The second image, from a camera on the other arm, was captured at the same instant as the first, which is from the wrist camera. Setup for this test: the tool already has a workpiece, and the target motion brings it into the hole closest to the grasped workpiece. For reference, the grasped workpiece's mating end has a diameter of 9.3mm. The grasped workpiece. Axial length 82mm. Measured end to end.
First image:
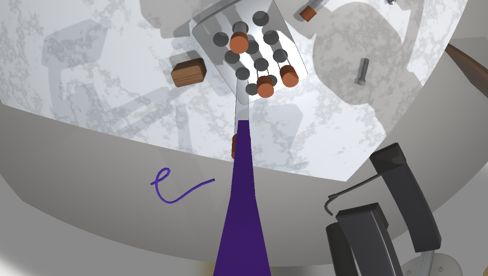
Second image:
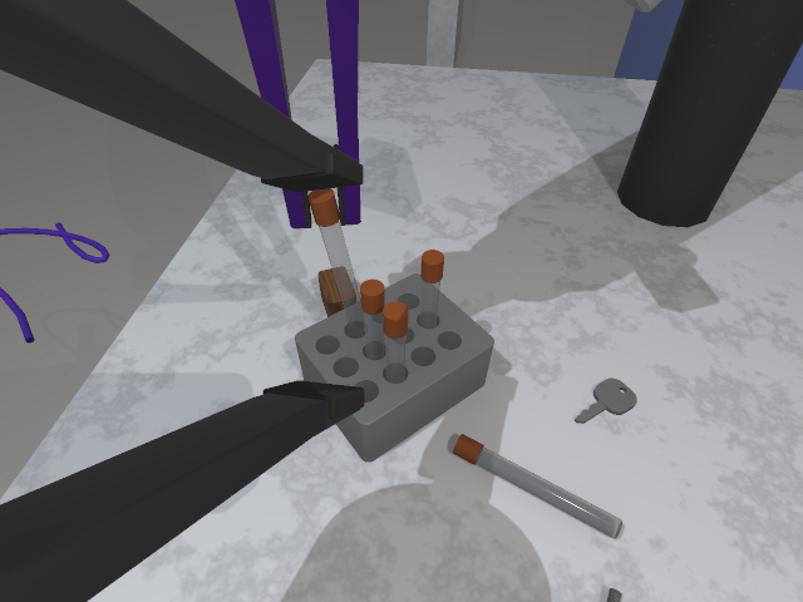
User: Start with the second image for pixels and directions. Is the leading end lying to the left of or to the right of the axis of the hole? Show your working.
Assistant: Leading end at [358, 323], hole at [356, 329]
Gap along the axis ≈ 4.9 mm
Pushed straight in, it lands at [358, 329]
Its miss has a component of 2.8 px to the right
Scale that way ≈ 1.86 px/mm
Offset = 2.8 / 1.86 = 1.5 mm
Answer: Right
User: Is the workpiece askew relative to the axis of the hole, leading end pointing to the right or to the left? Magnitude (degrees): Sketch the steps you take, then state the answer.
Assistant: Leading end at [358, 323]
50 mm back along its center line: [337, 253]
If it were straight, that would be at [352, 251]
The difference has a component of 15.1 px to the left
At about 2.18 px/mm, that's 15.1 / 2.18 = 6.9 mm
Its tail end leans asin(6.9 / 50) = 8° that way, so its leading end points to the right
Answer: 8° right
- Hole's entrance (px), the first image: [242, 73]
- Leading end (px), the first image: [242, 74]
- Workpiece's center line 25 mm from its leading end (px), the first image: [242, 92]
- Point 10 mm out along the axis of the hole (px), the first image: [242, 78]
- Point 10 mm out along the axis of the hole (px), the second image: [355, 317]
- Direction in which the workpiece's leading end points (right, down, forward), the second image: [0.13, 0.68, 0.72]
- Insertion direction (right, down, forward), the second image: [0.00, 0.70, 0.72]
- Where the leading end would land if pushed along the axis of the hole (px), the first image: [242, 72]
